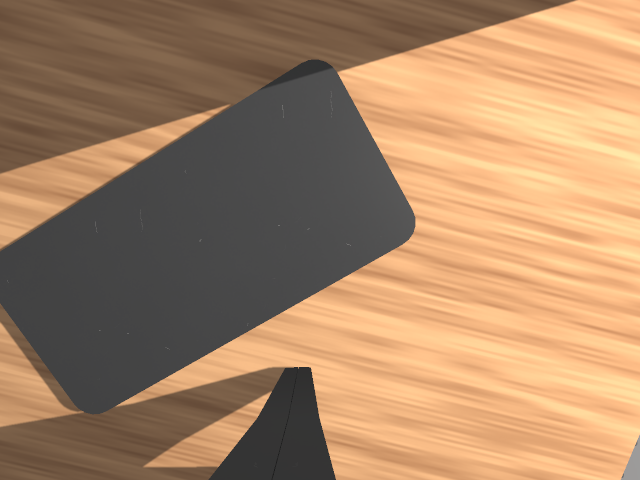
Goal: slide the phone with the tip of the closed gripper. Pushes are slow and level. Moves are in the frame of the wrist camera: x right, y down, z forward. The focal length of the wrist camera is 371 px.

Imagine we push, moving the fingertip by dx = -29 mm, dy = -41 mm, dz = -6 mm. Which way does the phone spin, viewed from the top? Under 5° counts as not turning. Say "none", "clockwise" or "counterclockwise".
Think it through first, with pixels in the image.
The push goes from (298, 371) to (213, 260).
In the image, it goes mostly up.
The center of mass is at (200, 248).
The push's line passes through the center of mass.
Pushing up, through the center of mass, slides it with almost no turn.
Answer: none
